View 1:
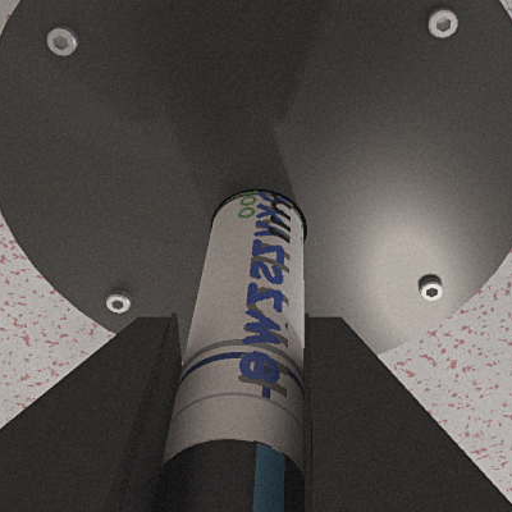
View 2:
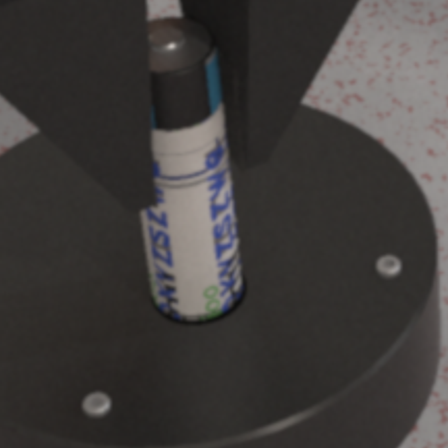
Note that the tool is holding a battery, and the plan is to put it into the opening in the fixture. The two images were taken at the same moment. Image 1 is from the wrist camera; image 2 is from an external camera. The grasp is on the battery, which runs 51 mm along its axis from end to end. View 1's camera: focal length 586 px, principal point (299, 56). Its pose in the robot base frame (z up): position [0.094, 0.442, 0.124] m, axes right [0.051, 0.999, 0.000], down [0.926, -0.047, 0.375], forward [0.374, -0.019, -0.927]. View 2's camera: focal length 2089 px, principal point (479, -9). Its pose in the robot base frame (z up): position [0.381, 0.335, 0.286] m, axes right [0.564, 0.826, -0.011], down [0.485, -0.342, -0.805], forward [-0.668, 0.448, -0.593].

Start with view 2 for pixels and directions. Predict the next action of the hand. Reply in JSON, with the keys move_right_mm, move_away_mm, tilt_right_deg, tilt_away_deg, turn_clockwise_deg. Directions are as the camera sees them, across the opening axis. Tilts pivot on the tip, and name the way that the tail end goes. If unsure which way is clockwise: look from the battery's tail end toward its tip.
{"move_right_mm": 0.2, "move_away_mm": -0.4, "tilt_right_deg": 0, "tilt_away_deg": 0, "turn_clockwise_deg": 0}
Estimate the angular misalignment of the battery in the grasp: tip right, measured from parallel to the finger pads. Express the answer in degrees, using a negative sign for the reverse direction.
0.0
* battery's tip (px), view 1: (258, 227)
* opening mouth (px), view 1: (258, 229)
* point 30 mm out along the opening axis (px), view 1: (241, 403)
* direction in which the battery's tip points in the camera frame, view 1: [0.00, -0.37, 0.93]
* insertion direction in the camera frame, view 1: [0.00, -0.37, 0.93]
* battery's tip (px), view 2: (197, 289)
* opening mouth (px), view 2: (199, 291)
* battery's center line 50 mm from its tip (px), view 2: (166, 43)
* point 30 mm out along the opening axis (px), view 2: (181, 149)
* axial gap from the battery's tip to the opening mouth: 0.01 cm
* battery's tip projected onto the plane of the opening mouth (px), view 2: (197, 289)
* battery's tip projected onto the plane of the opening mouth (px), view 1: (258, 227)
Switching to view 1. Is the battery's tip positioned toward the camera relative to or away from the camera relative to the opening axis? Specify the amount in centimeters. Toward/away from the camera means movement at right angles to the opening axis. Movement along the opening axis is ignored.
toward, 0.04 cm
